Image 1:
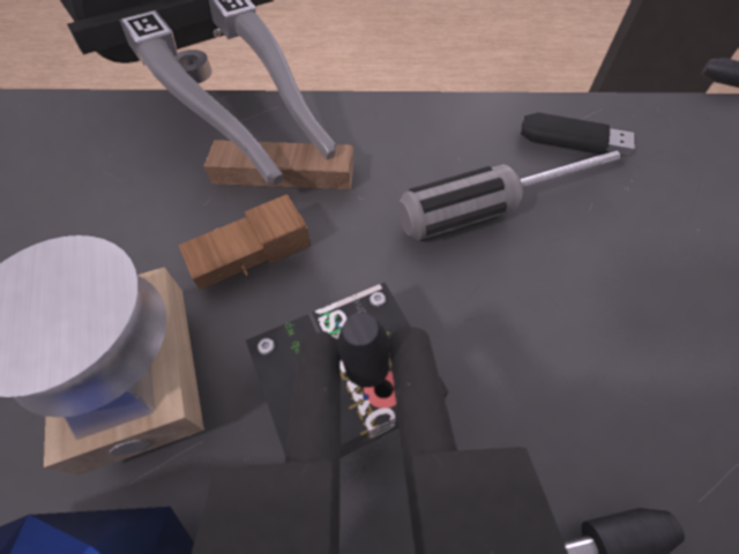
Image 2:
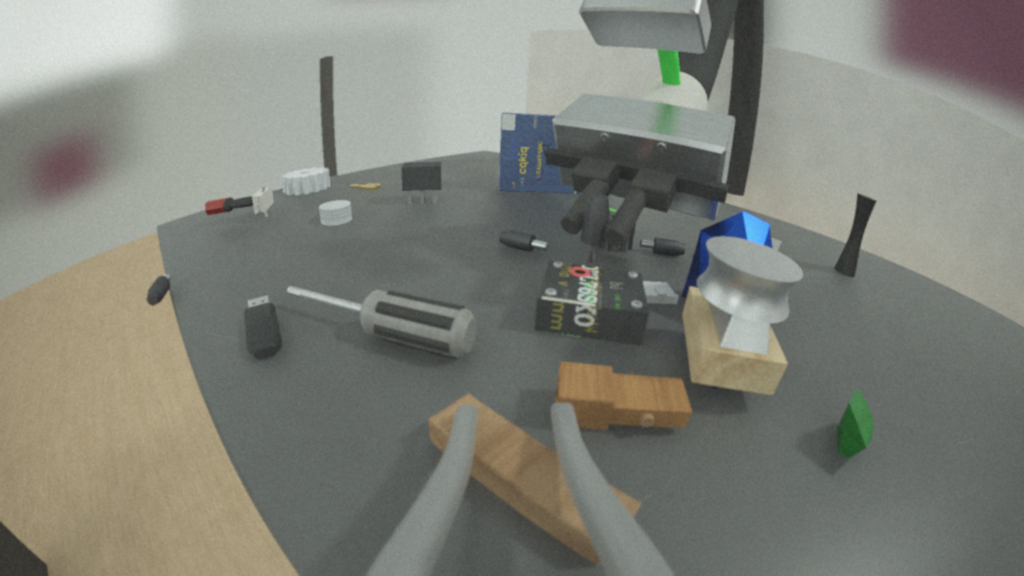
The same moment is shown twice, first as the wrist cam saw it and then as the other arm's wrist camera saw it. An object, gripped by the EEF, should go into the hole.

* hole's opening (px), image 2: (580, 271)
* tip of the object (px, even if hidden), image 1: (369, 378)
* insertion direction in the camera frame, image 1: [0.01, 0.54, 0.84]
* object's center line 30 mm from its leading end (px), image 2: (598, 205)
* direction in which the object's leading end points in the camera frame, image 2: [-0.09, 0.87, 0.48]
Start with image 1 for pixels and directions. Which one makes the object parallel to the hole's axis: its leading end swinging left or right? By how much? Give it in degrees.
left, 3 degrees
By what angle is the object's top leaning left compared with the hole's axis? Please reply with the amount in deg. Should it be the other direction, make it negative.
3
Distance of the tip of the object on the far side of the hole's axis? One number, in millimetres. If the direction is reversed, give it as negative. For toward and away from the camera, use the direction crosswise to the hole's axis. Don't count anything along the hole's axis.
0.6
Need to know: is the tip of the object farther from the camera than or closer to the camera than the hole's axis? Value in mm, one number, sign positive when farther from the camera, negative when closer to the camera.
0.6
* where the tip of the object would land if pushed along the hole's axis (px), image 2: (586, 274)
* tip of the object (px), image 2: (588, 261)
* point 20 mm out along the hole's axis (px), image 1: (384, 365)
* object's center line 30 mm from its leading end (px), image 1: (361, 336)
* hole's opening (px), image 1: (383, 388)
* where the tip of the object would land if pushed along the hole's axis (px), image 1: (370, 387)
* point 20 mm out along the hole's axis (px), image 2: (584, 235)
